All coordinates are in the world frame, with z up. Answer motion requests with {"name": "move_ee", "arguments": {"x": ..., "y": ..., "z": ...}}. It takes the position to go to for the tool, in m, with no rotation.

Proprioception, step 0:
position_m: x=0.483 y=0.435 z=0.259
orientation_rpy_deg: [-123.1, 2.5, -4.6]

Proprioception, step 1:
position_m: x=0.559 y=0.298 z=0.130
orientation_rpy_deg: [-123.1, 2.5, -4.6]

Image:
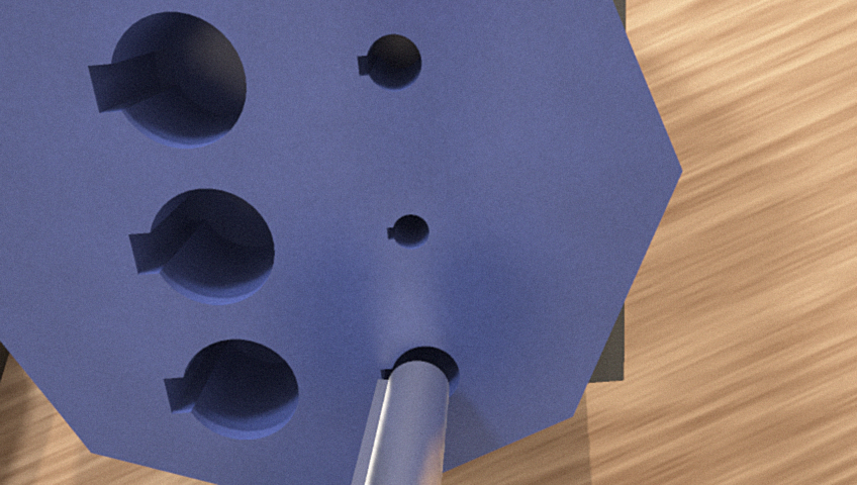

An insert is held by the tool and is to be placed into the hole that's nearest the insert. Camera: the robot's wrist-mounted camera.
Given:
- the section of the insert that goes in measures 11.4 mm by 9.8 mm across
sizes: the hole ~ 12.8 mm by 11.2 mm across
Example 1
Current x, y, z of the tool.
x=0.559 y=0.298 z=0.130
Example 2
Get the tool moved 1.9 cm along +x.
{"name": "move_ee", "arguments": {"x": 0.578, "y": 0.298, "z": 0.130}}
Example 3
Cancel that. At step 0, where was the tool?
x=0.483 y=0.435 z=0.259
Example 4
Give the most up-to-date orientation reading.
[-123.1, 2.5, -4.6]
